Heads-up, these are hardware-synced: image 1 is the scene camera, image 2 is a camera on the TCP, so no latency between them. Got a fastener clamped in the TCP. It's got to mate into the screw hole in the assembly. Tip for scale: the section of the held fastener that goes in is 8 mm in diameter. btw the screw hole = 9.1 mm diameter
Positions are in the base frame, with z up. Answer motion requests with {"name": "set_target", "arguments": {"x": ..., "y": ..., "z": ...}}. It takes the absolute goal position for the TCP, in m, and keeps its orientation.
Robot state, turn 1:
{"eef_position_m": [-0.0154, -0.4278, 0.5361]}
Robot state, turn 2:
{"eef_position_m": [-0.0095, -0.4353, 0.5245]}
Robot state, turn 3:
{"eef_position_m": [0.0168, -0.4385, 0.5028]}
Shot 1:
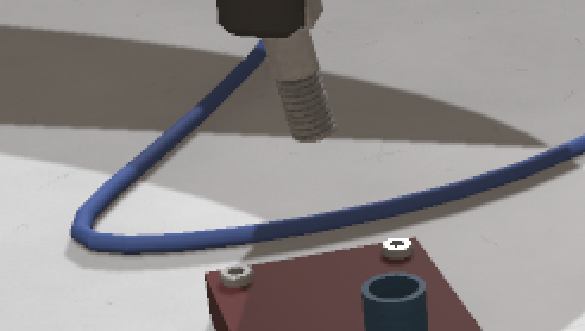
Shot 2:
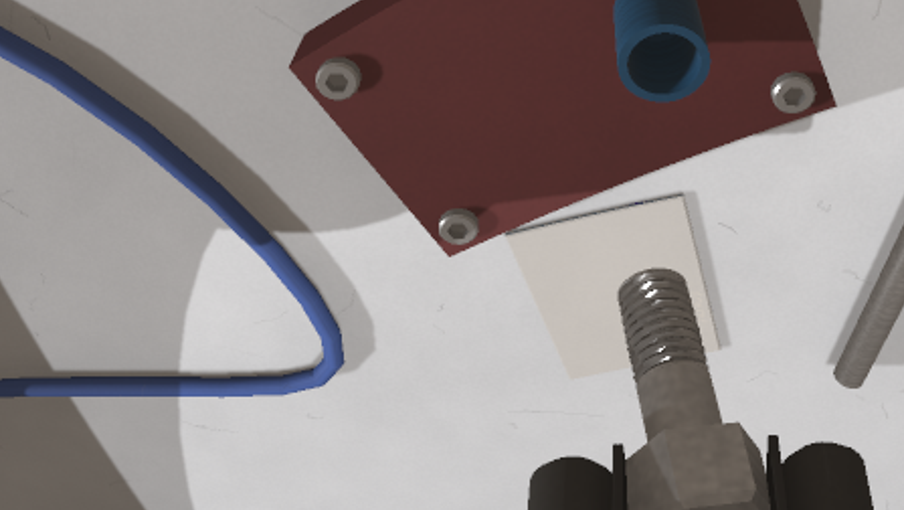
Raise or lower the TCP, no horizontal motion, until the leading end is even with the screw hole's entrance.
{"name": "set_target", "arguments": {"x": 0.0168, "y": -0.4385, "z": 0.4742}}
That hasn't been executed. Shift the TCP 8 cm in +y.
{"name": "set_target", "arguments": {"x": 0.0168, "y": -0.3585, "z": 0.5028}}
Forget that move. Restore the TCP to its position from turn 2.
{"name": "set_target", "arguments": {"x": -0.0095, "y": -0.4353, "z": 0.5245}}
